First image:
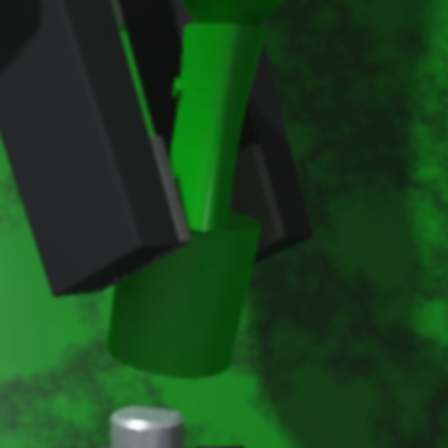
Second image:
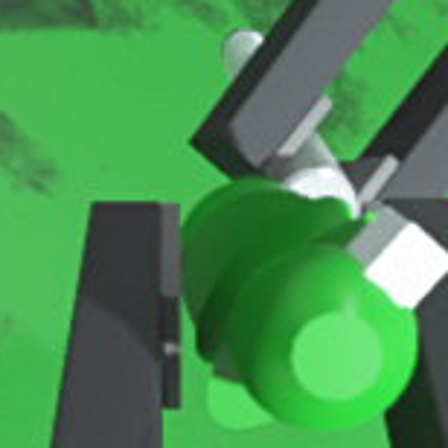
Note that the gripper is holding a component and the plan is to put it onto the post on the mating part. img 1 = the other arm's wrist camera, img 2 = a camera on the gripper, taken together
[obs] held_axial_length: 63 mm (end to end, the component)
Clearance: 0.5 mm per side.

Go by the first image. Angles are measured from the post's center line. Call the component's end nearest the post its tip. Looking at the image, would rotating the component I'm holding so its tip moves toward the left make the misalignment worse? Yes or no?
Yes

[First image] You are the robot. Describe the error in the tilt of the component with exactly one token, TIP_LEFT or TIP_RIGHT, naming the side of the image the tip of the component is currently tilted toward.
TIP_LEFT

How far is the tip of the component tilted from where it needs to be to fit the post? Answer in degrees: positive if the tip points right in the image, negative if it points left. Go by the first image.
-8°

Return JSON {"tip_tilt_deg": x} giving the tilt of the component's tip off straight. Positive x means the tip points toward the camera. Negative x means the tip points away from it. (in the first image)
{"tip_tilt_deg": -10}

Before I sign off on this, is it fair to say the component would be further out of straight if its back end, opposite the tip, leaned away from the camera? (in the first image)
No

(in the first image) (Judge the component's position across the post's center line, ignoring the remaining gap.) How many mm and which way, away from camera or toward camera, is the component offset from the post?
10 mm away from the camera.

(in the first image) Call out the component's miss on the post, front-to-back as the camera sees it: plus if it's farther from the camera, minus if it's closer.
+10 mm

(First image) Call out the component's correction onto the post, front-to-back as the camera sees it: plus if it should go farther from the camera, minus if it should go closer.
-10 mm

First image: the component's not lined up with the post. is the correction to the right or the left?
to the left

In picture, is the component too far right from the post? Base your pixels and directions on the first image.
Yes
